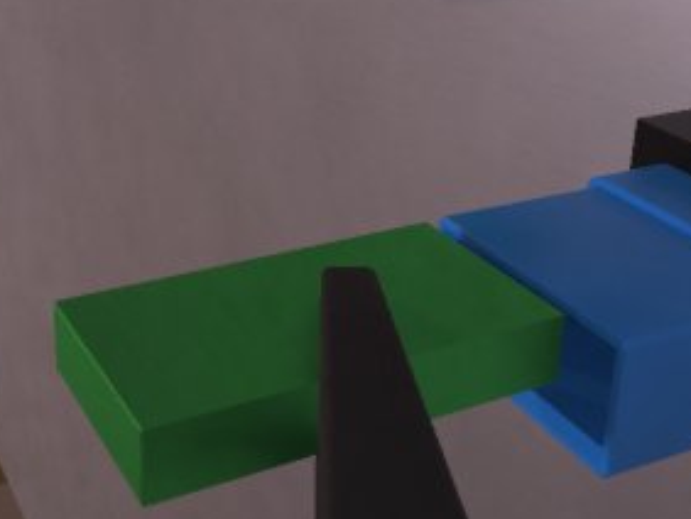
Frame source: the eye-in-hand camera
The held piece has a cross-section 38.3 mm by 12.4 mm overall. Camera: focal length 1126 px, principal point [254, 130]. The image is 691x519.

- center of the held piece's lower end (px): [488, 295]
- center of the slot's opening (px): [514, 337]
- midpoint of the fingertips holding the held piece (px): [345, 324]
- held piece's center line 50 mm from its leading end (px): [231, 361]
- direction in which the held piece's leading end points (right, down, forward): [0.89, -0.14, 0.43]
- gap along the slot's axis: 5 mm
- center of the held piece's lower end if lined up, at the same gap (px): [492, 342]
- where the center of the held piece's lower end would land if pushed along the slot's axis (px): [510, 290]

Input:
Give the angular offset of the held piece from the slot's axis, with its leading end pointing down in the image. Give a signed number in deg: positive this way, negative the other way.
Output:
-1

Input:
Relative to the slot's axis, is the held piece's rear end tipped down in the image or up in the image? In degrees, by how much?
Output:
down, 1°

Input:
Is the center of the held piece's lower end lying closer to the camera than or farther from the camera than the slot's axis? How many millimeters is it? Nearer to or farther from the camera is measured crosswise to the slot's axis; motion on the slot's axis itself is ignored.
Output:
closer, 3 mm

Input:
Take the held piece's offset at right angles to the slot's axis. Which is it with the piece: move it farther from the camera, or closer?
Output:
Move it farther from the camera, 3 mm.

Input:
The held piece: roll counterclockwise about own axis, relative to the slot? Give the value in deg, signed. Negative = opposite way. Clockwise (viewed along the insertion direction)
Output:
0
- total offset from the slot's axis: 8 mm
